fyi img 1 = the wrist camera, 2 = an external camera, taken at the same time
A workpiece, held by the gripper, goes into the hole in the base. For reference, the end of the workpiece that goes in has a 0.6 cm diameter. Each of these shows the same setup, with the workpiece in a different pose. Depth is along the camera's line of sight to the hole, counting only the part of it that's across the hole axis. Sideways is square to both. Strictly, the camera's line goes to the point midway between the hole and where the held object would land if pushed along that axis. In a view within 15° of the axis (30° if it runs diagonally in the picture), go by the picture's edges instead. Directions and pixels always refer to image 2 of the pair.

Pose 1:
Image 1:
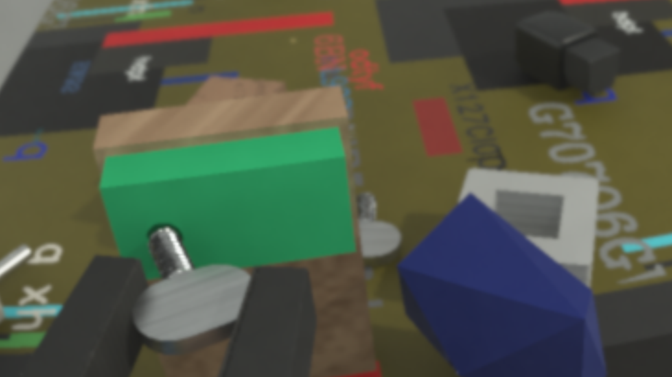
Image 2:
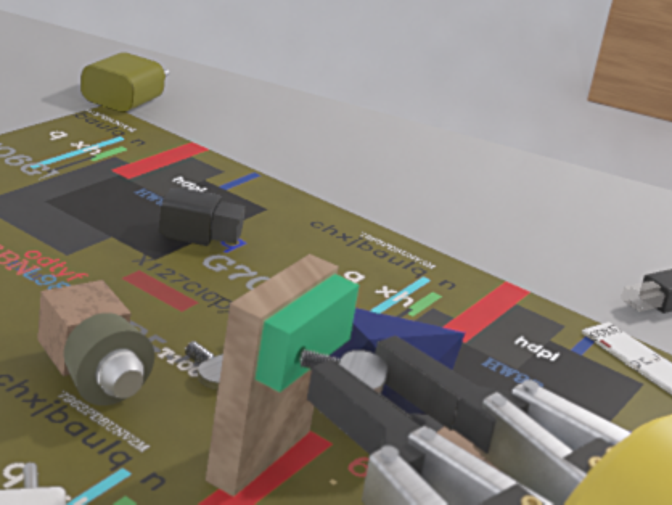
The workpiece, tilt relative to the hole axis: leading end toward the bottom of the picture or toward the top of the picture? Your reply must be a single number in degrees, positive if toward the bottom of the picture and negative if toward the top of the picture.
10

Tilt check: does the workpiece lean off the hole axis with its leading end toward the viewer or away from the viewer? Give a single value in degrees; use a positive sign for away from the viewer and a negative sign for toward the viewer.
-15

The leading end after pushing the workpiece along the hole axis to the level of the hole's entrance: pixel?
[299, 356]

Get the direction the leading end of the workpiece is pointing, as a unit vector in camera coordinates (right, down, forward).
[-0.95, -0.23, 0.20]

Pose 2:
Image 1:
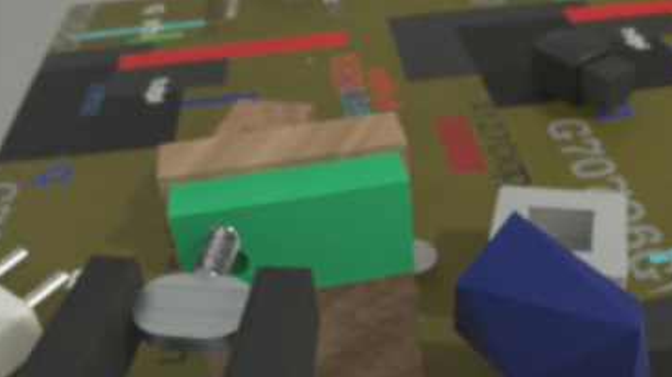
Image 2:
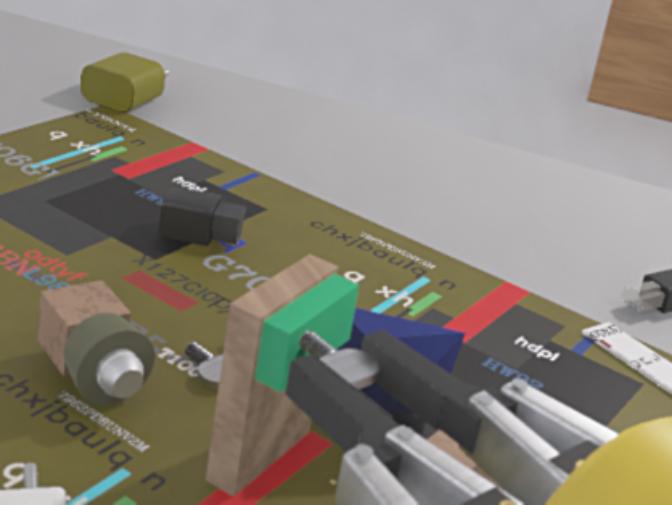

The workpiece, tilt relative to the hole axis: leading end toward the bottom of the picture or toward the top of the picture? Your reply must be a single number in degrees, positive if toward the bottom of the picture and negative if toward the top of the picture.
-10

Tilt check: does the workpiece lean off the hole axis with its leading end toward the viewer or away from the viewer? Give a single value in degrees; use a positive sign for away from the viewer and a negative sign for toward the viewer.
14

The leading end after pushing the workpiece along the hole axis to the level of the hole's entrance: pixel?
[303, 337]

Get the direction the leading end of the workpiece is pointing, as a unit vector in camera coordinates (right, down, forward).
[-0.62, -0.37, 0.70]

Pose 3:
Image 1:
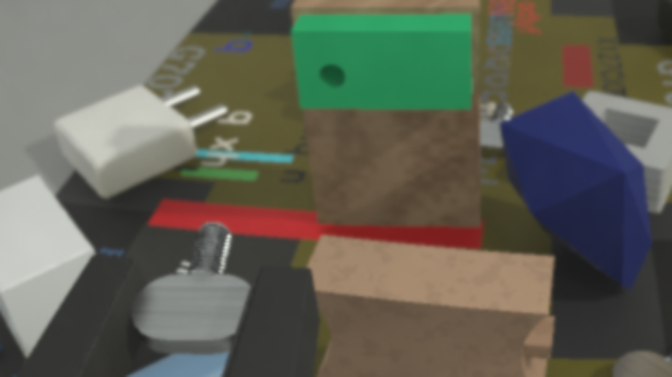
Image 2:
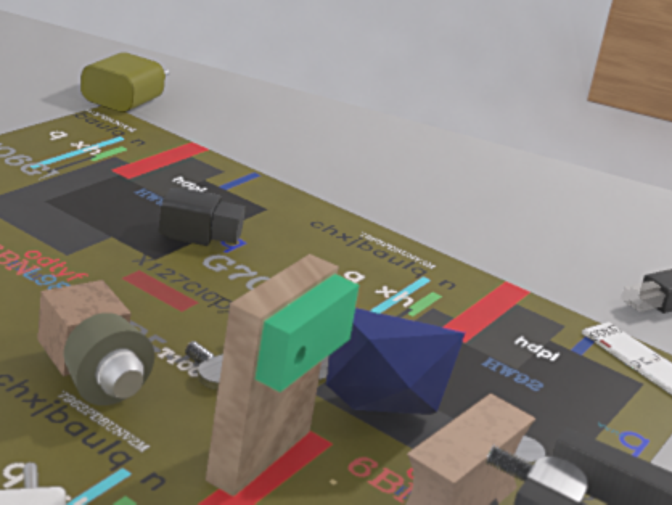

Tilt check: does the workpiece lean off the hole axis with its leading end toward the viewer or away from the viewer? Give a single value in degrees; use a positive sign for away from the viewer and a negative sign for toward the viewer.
-6

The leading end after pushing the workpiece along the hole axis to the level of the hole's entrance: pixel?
[285, 354]

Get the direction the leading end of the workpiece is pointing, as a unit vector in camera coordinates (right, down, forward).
[-0.86, -0.34, 0.39]

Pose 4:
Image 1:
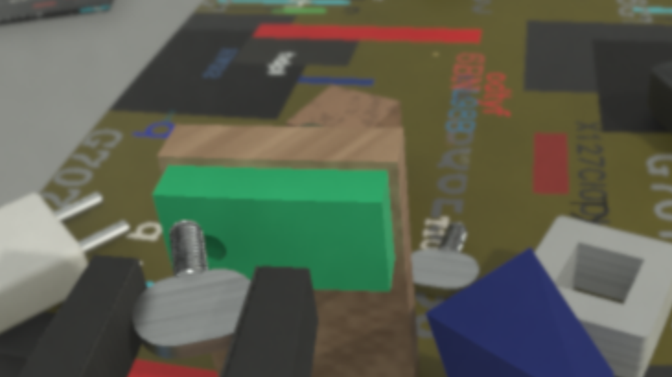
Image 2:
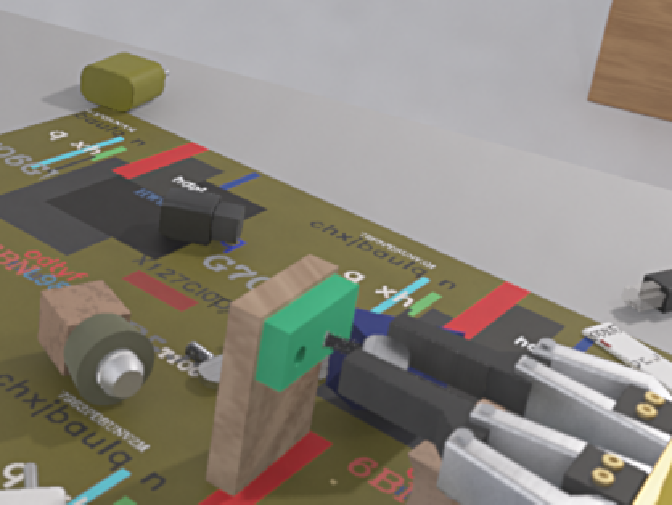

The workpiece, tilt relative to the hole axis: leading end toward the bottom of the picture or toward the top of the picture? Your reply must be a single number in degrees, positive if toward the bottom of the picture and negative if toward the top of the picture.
7

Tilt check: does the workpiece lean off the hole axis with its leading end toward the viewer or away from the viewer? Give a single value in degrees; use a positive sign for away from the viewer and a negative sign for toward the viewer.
-21

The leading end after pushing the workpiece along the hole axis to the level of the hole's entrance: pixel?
[304, 329]

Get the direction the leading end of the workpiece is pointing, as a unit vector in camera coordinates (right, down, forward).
[-0.94, -0.30, 0.12]

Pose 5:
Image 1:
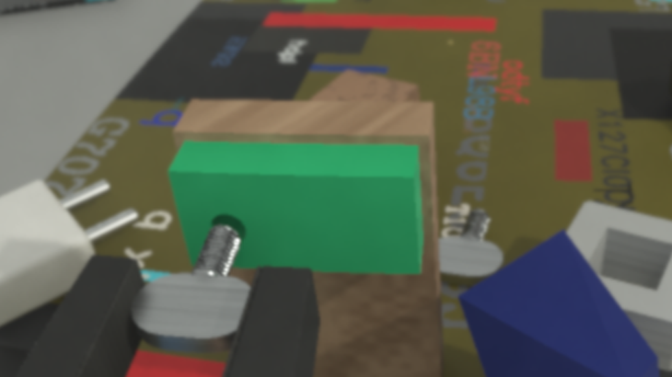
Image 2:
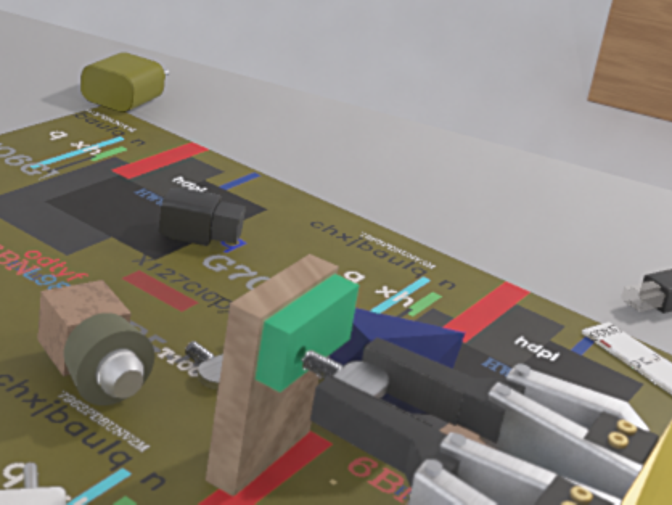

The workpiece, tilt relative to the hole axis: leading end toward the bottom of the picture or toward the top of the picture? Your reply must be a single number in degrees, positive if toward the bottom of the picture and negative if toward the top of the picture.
0

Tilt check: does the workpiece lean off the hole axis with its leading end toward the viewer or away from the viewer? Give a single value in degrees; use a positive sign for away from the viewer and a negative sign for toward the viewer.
0

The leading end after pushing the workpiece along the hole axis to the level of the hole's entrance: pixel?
[300, 355]

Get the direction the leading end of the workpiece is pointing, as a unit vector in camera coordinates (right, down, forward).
[-0.82, -0.31, 0.48]
